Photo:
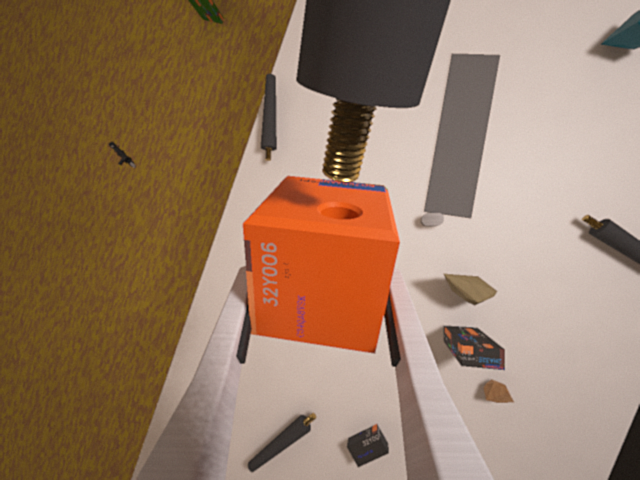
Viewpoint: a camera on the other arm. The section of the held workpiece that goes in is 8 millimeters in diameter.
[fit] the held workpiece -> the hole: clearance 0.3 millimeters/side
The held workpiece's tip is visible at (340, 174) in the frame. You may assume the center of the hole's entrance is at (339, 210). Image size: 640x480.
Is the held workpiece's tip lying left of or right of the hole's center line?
left
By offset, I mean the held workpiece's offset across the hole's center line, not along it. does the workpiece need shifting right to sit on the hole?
yes
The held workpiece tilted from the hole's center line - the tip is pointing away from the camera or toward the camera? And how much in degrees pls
away, 9°
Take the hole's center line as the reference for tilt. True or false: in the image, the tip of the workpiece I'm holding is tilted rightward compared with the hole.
False
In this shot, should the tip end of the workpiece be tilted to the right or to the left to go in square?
It should be tilted to the right.
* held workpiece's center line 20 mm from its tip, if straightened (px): (351, 59)
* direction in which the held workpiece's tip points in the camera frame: [-0.15, 0.77, 0.61]
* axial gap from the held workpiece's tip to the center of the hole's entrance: 8.7 mm
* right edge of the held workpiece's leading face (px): (358, 177)
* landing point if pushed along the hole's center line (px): (336, 213)
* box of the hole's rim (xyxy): [321, 203, 358, 217]
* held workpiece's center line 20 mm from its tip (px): (364, 60)
